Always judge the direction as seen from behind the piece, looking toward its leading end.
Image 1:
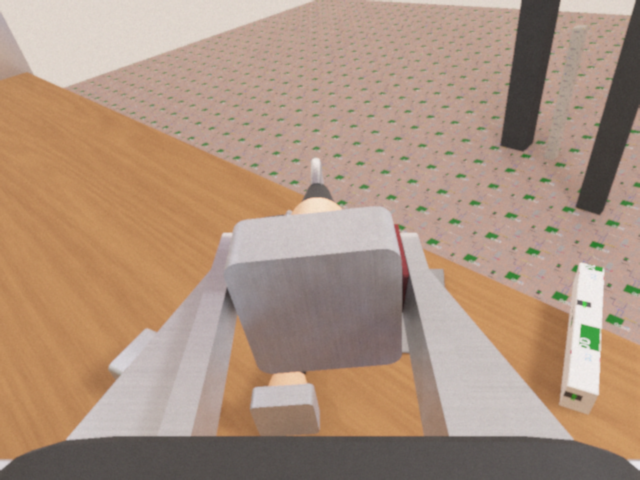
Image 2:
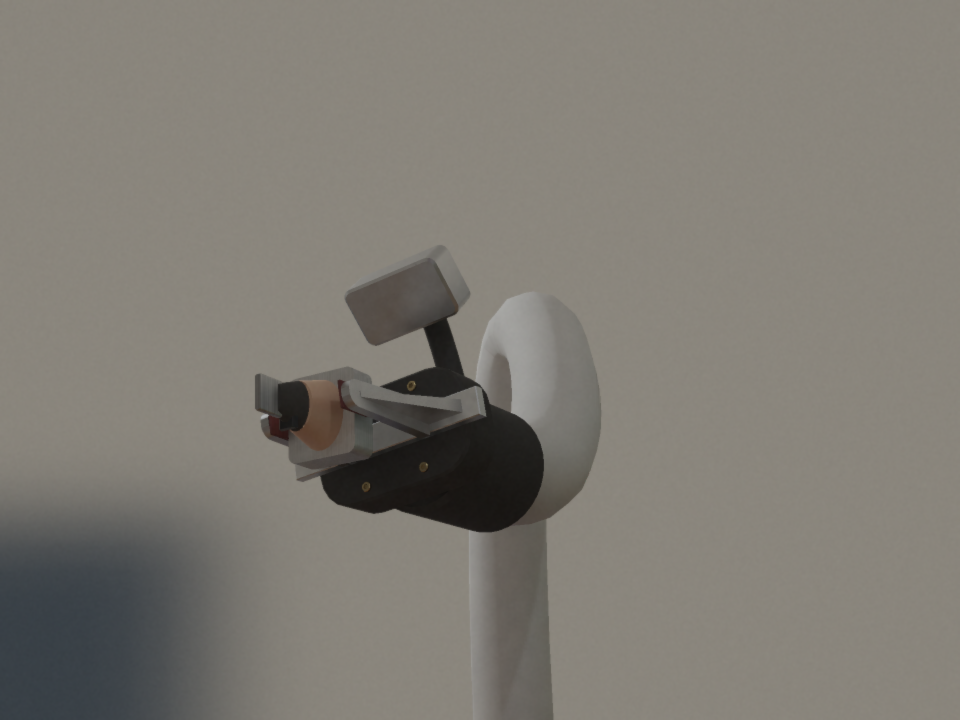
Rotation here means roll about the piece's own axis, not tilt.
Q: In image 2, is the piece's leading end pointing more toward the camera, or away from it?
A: Toward
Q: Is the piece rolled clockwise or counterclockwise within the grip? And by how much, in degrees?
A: Counterclockwise, 7°
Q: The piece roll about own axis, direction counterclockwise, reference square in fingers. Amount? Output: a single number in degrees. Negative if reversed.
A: 7
